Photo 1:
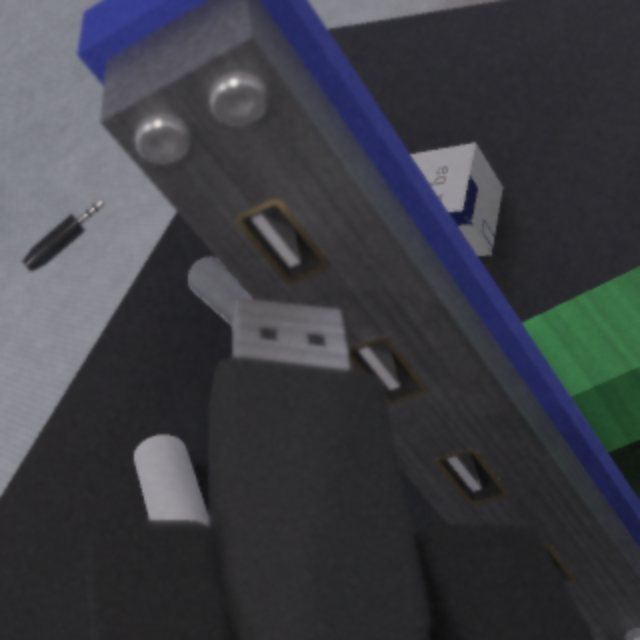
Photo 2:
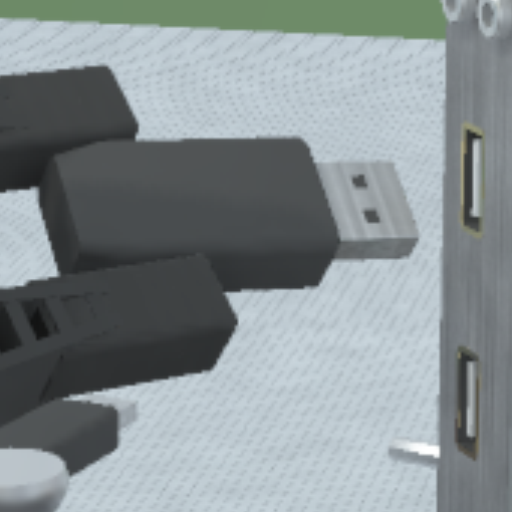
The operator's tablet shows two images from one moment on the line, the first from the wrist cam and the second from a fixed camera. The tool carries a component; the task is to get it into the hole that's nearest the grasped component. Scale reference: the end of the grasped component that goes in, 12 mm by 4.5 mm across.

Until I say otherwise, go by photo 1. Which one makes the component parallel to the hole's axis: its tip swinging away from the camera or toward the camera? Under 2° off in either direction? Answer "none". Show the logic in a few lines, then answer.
If it were straight, the component would be seen about 48° from end-on
It's seen about 44° from end-on
Its back end leans 48 - 44 = 4° toward the camera, so its tip points away from the camera
Answer: Toward
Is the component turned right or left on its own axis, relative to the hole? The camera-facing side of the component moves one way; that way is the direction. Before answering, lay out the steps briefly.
Across its tip, its midline runs from (234, 310) to (337, 322)
Matched to the hole, that would run from (259, 283) to (310, 347)
So it's rolled about 52° left
Answer: Left
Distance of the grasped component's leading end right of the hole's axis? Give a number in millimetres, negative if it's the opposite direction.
-0.9
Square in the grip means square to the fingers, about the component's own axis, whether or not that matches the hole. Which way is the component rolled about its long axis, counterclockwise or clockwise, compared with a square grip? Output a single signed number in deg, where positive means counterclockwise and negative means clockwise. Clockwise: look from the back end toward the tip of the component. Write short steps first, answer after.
Across its tip, its midline runs from (234, 310) to (337, 322)
Square in the fingers, that would run from (234, 310) to (337, 322)
So it's rolled about 0°
Answer: 0
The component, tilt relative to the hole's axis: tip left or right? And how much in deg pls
1° right
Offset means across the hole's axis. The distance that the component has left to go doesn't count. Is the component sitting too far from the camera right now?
Yes
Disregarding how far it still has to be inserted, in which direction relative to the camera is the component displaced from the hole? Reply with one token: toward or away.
away
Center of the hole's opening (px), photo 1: (283, 242)
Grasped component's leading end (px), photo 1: (285, 316)
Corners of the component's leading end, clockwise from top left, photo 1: (237, 296), (341, 308), (333, 335), (231, 323)
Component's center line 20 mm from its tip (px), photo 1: (298, 453)
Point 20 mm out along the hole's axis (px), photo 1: (301, 370)
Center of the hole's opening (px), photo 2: (472, 180)
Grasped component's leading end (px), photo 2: (401, 208)
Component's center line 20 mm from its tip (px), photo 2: (250, 213)
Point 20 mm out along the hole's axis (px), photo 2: (322, 195)
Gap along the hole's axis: 8.4 mm
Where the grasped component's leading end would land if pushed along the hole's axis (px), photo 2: (463, 202)
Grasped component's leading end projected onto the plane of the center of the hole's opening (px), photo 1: (278, 266)
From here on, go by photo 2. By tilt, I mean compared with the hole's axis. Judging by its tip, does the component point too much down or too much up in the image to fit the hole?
down
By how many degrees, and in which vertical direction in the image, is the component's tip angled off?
4° down
